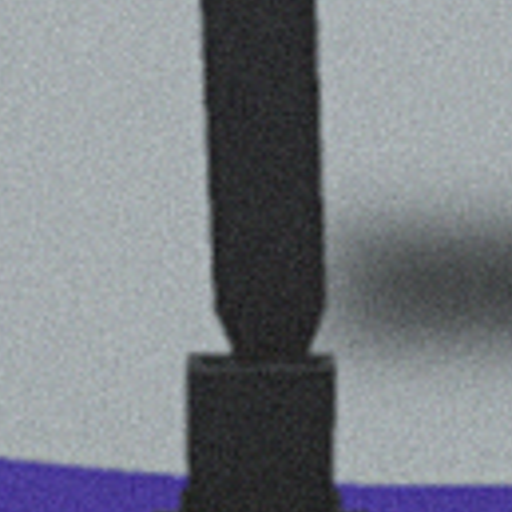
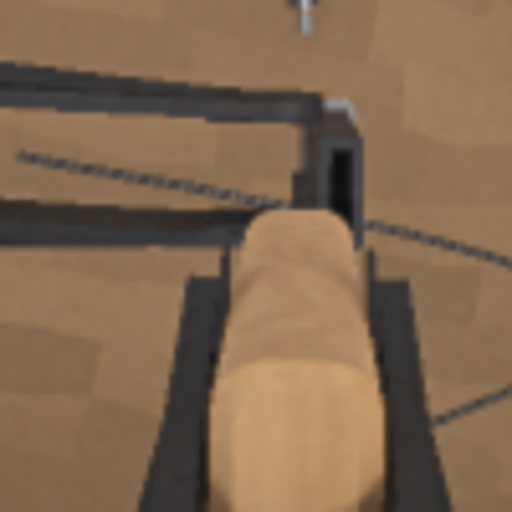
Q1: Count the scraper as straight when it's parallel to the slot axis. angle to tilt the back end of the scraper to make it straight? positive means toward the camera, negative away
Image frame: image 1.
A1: -3°
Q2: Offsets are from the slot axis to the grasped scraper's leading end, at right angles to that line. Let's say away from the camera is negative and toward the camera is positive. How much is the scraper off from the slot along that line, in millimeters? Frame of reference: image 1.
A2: +7.0 mm
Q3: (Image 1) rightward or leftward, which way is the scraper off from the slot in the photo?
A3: rightward
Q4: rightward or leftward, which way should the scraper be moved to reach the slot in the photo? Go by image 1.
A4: leftward
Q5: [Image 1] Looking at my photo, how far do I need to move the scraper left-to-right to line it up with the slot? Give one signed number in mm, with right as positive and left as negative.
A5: -1.5 mm
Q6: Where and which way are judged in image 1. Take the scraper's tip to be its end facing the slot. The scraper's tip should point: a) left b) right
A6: a
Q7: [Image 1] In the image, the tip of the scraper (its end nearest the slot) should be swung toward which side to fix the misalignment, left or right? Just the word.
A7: left
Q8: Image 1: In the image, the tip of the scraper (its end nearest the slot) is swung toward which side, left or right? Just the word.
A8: right
